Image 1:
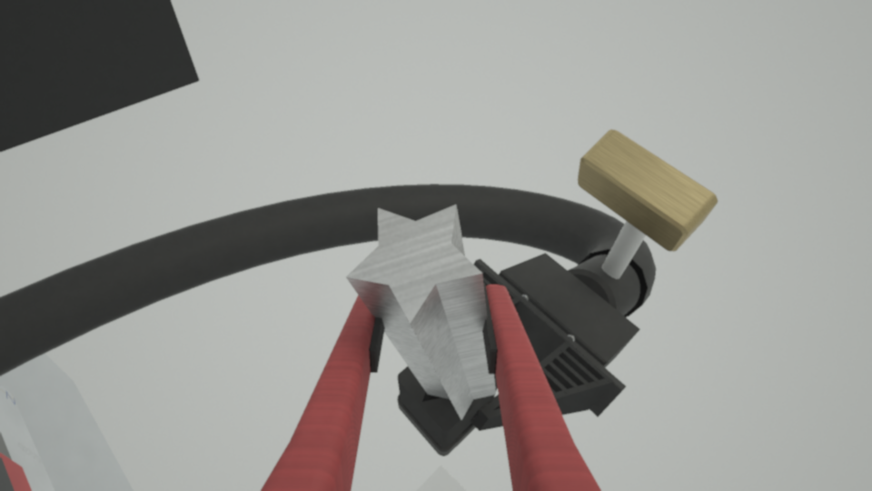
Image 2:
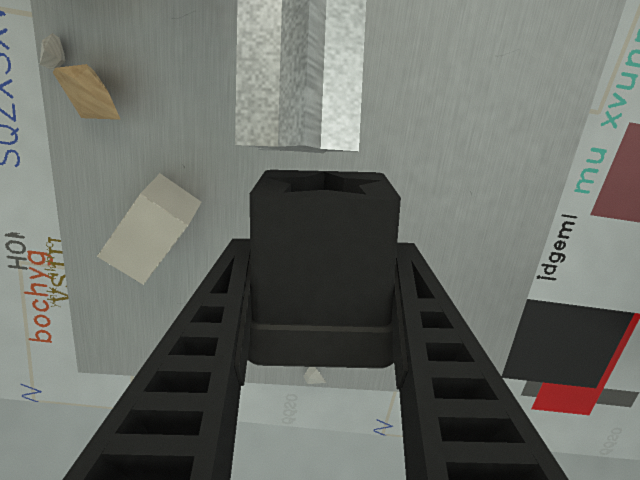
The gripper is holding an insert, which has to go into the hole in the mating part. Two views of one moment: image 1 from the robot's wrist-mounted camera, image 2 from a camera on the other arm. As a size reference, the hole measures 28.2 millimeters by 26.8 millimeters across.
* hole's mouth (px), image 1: x=448, y=378
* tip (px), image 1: x=461, y=382
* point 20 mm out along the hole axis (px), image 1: x=450, y=359
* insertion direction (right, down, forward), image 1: [-0.01, 0.57, 0.82]
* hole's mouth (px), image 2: x=324, y=182
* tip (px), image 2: x=295, y=149
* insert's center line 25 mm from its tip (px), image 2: x=299, y=34
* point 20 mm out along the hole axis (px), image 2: x=327, y=93
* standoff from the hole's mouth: 7.6 mm
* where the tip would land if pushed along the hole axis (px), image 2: x=295, y=182
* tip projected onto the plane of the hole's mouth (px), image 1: x=460, y=389
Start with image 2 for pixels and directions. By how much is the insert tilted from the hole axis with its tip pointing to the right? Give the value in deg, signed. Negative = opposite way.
-1.1
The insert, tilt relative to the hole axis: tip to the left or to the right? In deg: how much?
left, 1.1°
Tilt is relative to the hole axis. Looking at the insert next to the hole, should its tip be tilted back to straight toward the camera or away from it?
Its tip should be tilted back away from the camera.
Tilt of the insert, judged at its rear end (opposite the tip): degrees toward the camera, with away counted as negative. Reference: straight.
-10.5°
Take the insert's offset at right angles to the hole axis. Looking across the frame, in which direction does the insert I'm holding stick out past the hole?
To the left.
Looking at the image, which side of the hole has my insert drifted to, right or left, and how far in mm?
Left, 6.8 mm
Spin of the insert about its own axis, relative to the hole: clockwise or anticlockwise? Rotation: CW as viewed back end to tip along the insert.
clockwise
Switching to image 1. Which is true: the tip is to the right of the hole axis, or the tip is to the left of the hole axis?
right
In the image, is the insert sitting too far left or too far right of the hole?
Right
